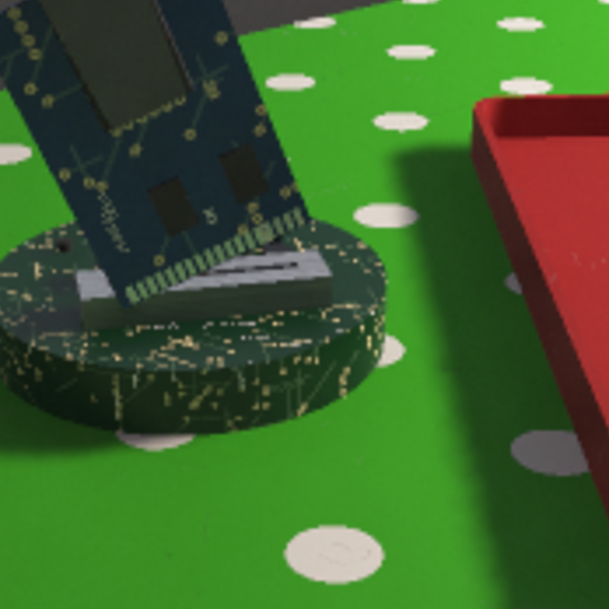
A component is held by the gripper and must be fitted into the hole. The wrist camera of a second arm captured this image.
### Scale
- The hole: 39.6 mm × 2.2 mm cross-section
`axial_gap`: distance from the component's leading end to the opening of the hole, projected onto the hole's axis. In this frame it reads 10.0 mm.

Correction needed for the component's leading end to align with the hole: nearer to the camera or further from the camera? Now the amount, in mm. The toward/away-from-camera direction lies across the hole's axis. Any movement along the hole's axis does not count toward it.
18.4 mm further
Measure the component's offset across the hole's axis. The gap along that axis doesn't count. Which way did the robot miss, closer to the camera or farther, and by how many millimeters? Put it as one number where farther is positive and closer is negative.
-18.4 mm
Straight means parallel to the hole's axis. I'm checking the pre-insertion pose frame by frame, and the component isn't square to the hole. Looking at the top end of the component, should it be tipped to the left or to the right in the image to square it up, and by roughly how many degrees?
To the right, about 21°
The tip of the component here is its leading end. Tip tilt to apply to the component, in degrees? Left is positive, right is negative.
+21°
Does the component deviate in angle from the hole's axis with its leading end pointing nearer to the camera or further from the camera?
further
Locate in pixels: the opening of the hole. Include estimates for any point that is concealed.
(202, 273)
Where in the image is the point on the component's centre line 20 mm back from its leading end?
(174, 174)
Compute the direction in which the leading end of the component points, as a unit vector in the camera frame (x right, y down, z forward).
[0.39, 0.71, 0.58]
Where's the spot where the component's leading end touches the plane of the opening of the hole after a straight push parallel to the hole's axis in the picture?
(217, 313)
